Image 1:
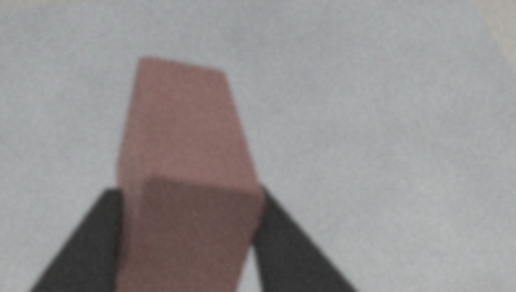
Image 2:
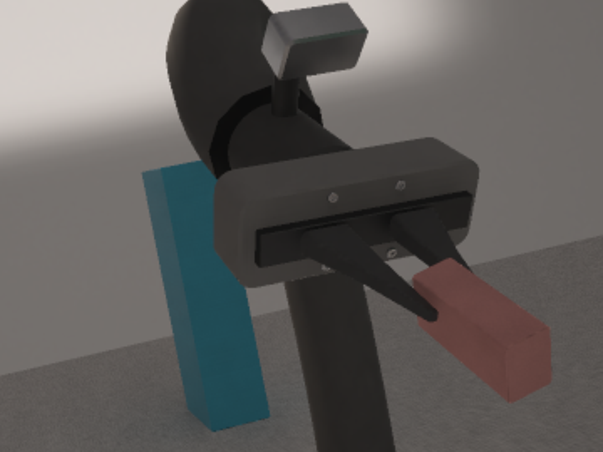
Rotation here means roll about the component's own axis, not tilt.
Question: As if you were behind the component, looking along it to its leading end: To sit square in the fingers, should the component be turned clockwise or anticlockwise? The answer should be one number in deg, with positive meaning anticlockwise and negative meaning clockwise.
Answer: +14
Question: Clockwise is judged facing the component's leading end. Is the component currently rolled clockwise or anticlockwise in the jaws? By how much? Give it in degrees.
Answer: Anticlockwise, 14 degrees
